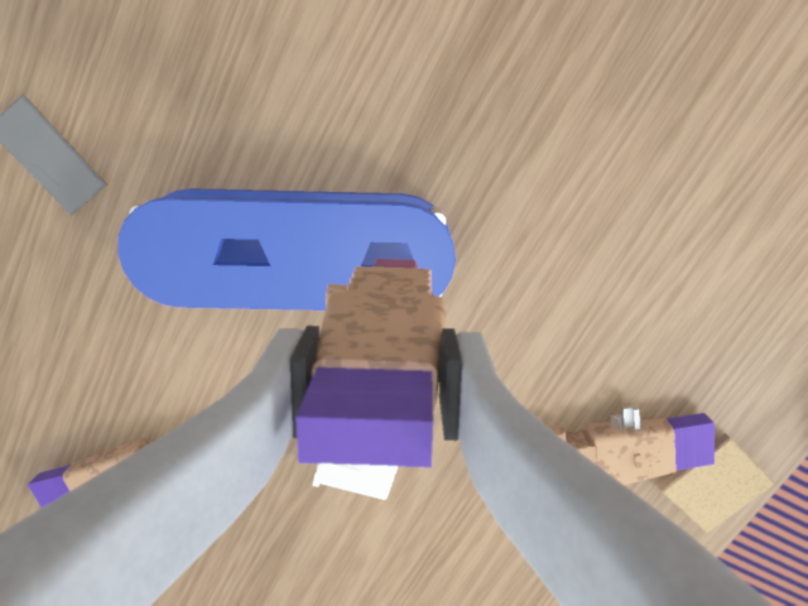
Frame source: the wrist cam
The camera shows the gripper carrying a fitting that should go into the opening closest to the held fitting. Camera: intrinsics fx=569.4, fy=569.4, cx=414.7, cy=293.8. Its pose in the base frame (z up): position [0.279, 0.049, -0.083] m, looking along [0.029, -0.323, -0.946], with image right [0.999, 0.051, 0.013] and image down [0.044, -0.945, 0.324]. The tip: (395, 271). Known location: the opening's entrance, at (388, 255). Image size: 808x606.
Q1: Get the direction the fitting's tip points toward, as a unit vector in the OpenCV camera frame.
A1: [0.02, -0.32, 0.95]

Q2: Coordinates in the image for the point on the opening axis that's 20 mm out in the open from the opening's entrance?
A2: (386, 276)

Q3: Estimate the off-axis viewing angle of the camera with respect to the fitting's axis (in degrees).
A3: 17°

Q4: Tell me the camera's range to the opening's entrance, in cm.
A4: 16.1 cm

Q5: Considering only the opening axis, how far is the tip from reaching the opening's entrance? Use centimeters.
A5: 2.04 cm

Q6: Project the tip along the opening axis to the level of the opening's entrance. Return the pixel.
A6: (397, 250)

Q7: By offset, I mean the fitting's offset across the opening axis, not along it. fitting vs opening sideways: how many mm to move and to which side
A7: 2.4 mm, left

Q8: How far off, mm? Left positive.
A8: -2.4 mm

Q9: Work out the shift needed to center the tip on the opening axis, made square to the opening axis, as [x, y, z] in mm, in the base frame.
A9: [-2.3, -1.6, 0.0]

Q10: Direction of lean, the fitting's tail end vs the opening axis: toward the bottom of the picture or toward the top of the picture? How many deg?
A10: 0°

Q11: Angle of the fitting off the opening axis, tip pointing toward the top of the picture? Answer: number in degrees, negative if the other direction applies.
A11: 0

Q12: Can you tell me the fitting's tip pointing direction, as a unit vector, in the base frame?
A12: [0.03, 0.00, -1.00]

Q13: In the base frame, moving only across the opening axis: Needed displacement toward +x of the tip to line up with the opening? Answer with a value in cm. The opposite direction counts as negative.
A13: -0.23

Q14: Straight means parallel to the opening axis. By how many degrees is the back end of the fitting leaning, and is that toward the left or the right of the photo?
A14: 2°, toward the left.

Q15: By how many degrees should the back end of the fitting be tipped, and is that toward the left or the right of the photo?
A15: 2°, toward the right.

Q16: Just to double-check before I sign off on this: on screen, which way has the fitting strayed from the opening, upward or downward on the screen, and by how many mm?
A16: Upward, 1.5 mm

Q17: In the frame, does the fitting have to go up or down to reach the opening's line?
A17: It has to go down in the frame.

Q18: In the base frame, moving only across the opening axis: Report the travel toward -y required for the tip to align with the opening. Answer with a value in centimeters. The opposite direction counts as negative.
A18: 0.16

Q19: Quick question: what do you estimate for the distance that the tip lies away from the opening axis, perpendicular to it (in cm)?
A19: 0.28 cm
